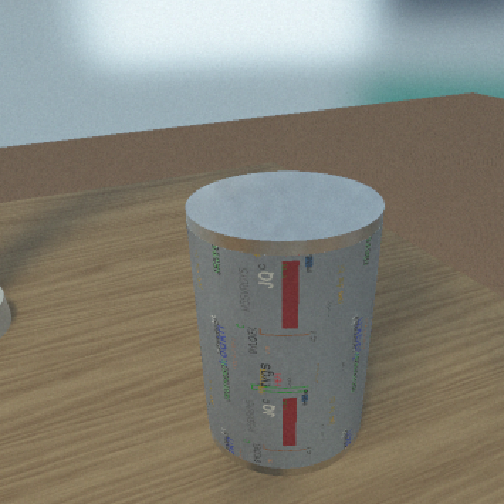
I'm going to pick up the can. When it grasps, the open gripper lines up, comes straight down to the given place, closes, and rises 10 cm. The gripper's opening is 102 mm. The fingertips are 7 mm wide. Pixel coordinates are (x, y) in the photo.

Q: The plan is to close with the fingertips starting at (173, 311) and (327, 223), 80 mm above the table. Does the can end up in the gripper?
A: Yes.
